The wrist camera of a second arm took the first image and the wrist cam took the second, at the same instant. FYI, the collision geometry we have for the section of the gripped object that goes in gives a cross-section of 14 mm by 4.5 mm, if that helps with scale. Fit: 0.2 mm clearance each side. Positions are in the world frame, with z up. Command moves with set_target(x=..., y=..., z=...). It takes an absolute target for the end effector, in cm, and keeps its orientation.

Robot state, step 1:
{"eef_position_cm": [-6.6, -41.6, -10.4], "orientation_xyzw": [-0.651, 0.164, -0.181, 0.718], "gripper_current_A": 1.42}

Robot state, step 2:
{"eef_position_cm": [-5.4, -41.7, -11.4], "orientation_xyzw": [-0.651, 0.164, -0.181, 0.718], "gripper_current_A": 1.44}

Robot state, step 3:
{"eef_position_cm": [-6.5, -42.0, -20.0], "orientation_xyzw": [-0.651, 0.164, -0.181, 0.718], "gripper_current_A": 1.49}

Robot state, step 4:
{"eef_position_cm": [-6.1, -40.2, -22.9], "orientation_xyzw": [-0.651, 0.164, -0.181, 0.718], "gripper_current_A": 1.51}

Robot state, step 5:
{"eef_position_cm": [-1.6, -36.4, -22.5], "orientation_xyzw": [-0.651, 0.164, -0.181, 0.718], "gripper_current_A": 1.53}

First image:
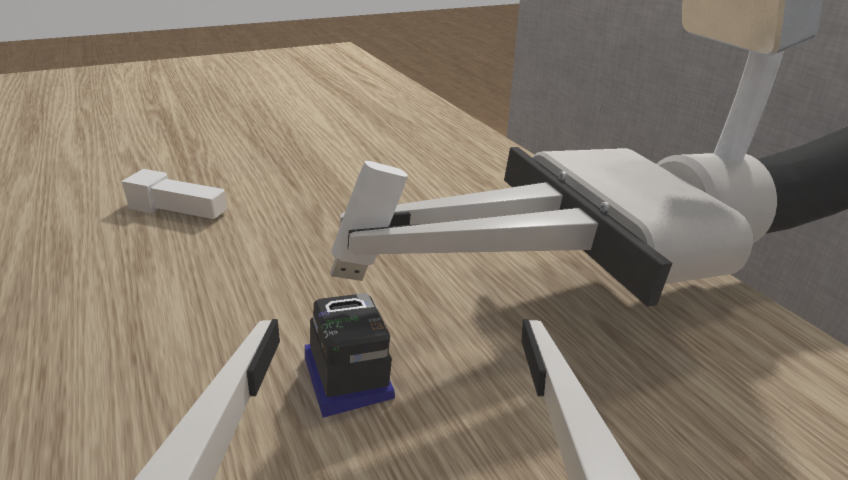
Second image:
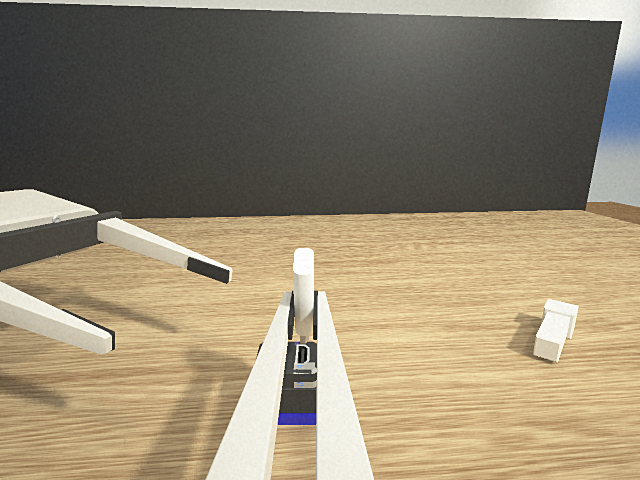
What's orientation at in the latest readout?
[-0.651, 0.164, -0.181, 0.718]
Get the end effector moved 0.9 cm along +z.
set_target(x=-1.6, y=-36.4, z=-21.6)
